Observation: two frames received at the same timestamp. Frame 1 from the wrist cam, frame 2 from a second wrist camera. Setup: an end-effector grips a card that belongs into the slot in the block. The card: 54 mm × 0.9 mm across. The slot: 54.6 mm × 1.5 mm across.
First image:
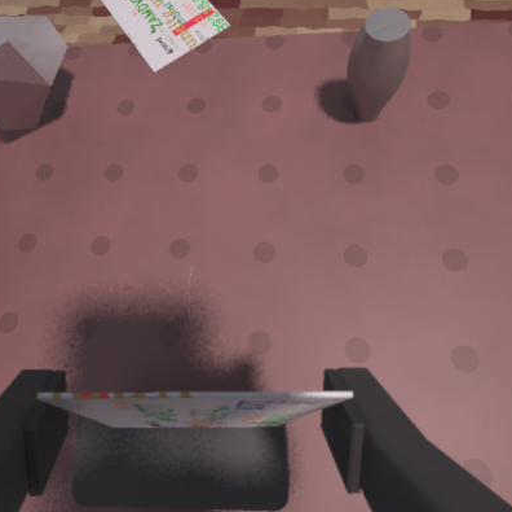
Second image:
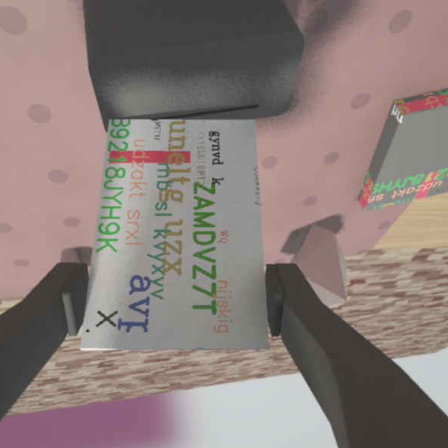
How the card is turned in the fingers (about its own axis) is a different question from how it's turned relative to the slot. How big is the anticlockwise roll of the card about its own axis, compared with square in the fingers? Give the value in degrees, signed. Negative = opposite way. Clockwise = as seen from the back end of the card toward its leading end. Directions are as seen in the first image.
0

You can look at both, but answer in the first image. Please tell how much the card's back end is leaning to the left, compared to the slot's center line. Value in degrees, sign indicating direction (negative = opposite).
-11

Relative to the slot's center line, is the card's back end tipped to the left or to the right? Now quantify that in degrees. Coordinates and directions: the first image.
Right, 11°

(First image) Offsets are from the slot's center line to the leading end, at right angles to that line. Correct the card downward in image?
No

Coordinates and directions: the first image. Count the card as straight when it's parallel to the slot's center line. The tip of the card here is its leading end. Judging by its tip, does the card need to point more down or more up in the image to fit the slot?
up

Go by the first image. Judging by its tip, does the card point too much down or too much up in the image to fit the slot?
down
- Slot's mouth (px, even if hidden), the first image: (187, 416)
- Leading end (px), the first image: (195, 425)
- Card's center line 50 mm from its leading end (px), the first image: (195, 412)
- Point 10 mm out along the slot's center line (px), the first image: (181, 417)
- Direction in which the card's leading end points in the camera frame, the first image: [-0.01, 0.46, 0.89]
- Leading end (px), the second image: (182, 120)
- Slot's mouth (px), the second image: (190, 115)
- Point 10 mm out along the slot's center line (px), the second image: (194, 133)
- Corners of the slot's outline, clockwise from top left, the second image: (120, 122), (257, 104), (256, 107), (121, 126)
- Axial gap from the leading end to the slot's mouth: 5.4 mm
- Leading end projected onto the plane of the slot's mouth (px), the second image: (179, 110)
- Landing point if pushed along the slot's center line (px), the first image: (198, 424)

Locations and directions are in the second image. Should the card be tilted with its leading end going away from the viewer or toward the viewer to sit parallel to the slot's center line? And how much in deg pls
Away, 4°
